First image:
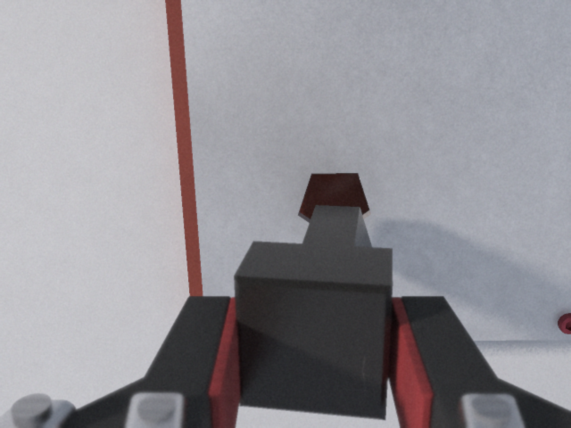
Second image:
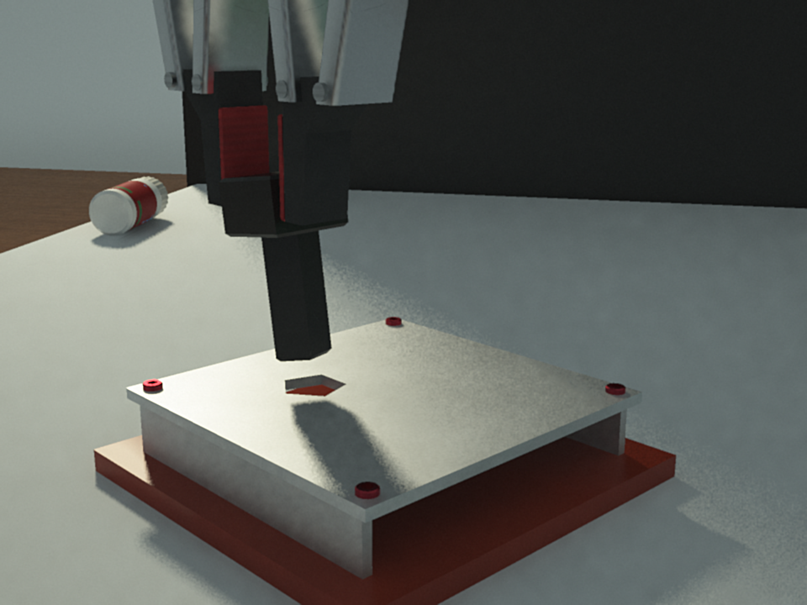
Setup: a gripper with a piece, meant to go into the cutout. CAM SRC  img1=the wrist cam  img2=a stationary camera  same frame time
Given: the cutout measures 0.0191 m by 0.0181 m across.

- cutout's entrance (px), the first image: [334, 203]
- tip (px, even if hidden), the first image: [337, 232]
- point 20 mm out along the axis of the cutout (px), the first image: [339, 232]
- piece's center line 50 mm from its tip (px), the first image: [312, 343]
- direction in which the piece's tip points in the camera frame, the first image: [0.16, -0.33, 0.93]
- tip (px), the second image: [301, 356]
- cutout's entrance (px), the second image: [312, 385]
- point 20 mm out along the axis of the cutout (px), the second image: [311, 320]
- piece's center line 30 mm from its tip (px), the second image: [289, 253]
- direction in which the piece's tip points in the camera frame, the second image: [0.10, 0.98, 0.17]
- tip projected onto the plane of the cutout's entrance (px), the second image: [302, 388]
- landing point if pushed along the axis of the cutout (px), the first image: [335, 218]
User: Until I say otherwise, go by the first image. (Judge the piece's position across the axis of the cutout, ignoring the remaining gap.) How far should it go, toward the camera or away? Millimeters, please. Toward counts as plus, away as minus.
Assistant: +4.0 mm
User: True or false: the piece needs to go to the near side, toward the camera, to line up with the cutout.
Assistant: True
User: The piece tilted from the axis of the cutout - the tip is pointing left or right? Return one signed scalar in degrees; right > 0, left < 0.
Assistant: 8
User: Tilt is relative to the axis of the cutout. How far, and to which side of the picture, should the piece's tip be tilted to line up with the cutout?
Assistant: 8° to the left
